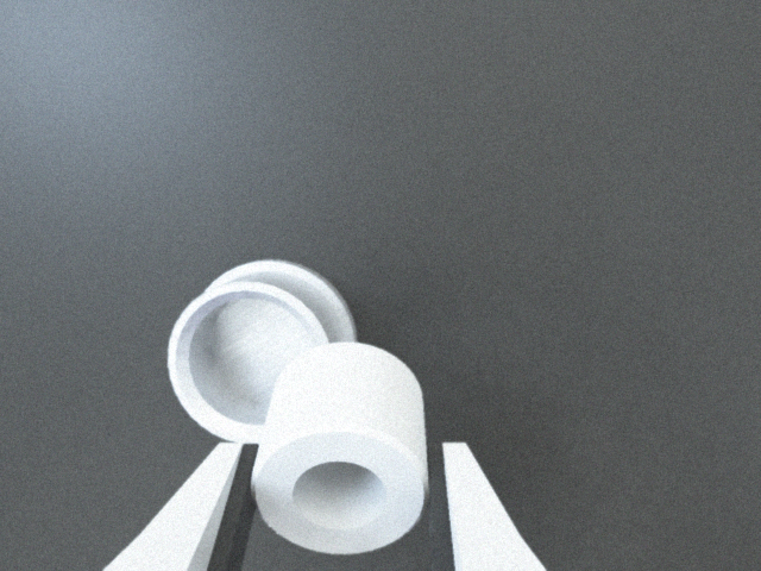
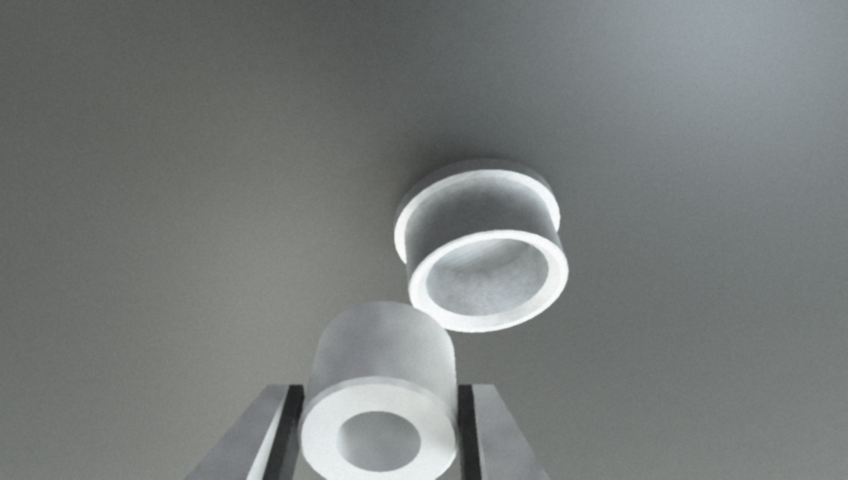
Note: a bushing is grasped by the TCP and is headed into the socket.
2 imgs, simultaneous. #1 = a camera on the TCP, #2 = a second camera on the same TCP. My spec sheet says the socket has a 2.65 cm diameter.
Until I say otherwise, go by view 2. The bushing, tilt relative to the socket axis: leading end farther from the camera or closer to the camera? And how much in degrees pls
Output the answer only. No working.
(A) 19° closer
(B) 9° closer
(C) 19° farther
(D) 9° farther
C
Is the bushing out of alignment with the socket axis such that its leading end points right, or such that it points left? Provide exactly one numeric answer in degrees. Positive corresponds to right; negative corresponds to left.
3
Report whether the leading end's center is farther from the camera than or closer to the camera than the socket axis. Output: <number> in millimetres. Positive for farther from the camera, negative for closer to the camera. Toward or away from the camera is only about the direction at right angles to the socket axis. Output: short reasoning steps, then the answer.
View 2: leading end at [385, 357], socket at [488, 287]
View 1: leading end at [348, 405], socket at [248, 365]
Let g be the gap along the axis, d the offset away from view 2's camera, and s the offset to the right in view 2
s ≈ -22.2 mm
In view 2 it looks 9.1 mm out along the axis: 0.8 g + 0.6 d + 0.07 s = 9.1
In view 1 it looks -7.5 mm out along the axis: 0.41 g - 0.55 d + 0.73 s = -7.5
Solving: g = 16.2 mm, d = -3.8 mm
Answer: -3.8
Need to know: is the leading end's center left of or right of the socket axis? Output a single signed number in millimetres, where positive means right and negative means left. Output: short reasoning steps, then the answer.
Leading end at [385, 357], socket at [488, 287]
Gap along the axis ≈ 16.1 mm
Pushed straight in, it lands at [381, 290]
Its miss has a component of 106.4 px left
Scale that way ≈ 4.79 px/mm
Offset = 106.4 / 4.79 = 22.2 mm
Answer: -22.2
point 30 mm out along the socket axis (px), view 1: [187, 421]
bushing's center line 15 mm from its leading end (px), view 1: [342, 468]
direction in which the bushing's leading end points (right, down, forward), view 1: [0.00, -0.47, 0.88]
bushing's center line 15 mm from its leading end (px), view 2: [380, 416]
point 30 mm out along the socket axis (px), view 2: [517, 420]
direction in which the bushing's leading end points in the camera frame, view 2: [0.00, -0.47, 0.88]
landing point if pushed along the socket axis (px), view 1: [361, 376]
